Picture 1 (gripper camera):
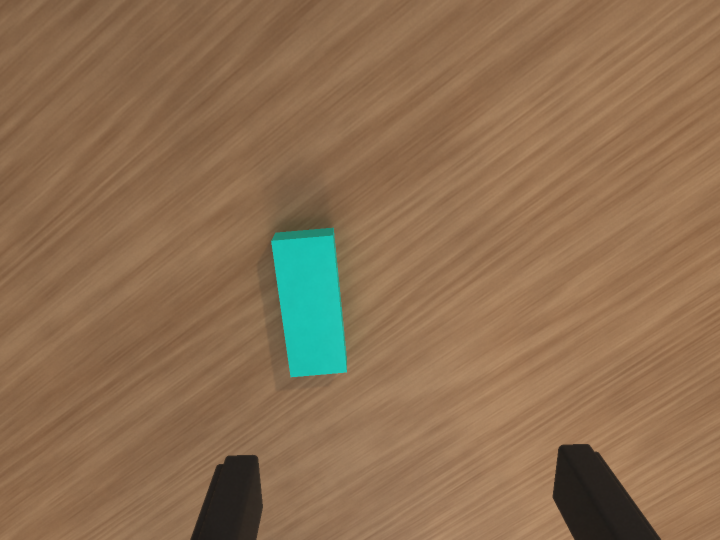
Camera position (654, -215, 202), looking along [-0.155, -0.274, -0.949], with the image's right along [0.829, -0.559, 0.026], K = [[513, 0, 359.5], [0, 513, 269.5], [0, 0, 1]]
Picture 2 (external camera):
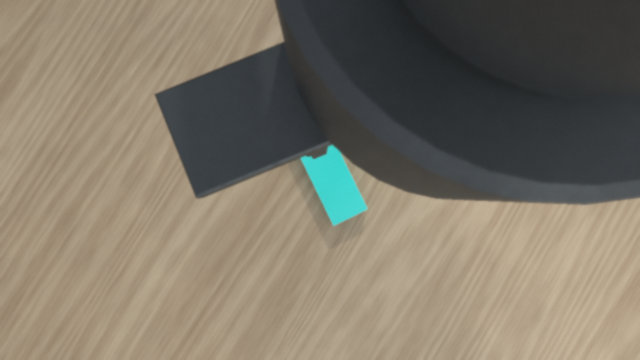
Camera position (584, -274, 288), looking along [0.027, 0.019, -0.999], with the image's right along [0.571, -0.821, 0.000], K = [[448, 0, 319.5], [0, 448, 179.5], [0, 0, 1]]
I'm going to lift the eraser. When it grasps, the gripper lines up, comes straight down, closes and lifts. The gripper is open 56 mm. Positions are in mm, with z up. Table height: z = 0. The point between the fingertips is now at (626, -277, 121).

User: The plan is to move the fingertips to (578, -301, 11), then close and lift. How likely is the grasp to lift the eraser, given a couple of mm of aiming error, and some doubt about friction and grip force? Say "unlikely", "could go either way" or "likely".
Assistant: unlikely

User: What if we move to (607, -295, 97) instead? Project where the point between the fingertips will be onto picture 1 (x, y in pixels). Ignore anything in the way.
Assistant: (374, 492)

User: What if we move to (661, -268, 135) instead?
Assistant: (588, 382)
